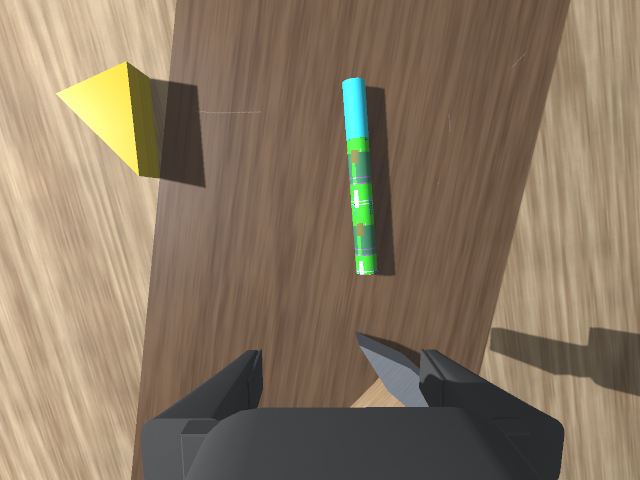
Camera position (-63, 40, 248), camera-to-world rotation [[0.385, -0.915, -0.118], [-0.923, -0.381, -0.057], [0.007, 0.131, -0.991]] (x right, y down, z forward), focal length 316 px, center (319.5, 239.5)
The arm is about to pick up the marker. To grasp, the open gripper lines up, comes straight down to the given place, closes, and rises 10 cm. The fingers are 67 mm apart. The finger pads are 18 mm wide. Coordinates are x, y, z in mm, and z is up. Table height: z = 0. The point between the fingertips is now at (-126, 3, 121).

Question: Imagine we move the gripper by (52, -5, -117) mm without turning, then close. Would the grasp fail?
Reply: No
